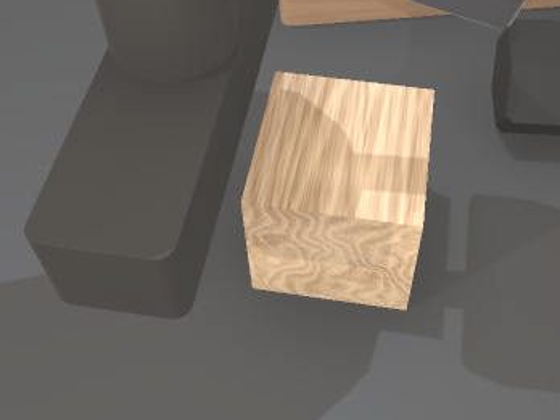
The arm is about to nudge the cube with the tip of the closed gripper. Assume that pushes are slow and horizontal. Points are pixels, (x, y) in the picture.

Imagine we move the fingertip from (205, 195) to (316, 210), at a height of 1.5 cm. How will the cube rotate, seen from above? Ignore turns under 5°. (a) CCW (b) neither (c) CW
b
